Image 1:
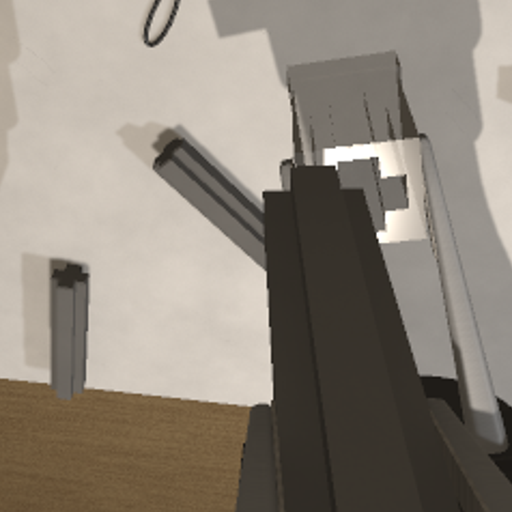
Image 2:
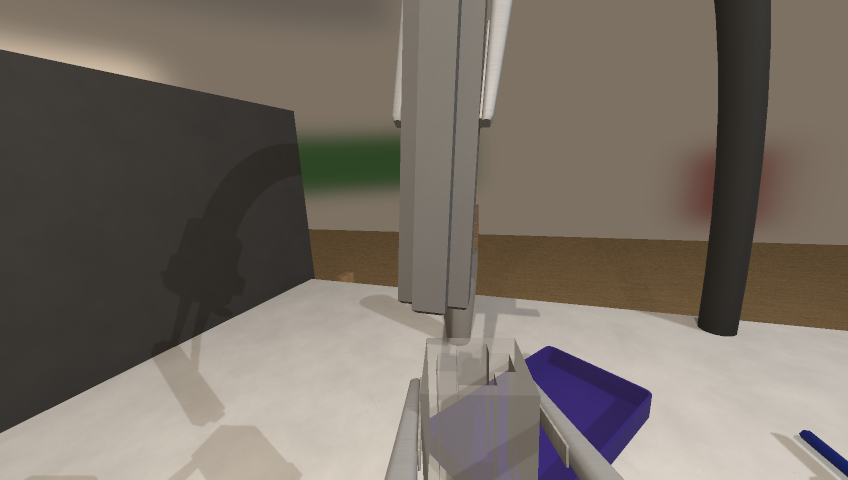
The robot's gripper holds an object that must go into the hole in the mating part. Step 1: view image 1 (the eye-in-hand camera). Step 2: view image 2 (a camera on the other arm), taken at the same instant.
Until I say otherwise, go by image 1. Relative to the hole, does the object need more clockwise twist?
No.

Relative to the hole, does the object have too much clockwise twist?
Yes.

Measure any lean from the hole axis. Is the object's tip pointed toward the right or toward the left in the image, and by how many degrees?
Toward the left, 3.8°

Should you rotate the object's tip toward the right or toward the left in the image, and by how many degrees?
Toward the right, 3.8°

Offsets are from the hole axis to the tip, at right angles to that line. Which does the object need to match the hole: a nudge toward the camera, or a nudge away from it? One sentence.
It needs a nudge away from the camera.

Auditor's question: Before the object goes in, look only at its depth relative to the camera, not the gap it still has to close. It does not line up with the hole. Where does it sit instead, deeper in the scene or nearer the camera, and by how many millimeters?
Nearer the camera, 10.6 mm

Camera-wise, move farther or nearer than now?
Farther

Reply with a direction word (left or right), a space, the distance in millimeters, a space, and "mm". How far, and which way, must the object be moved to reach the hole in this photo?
right 13.0 mm
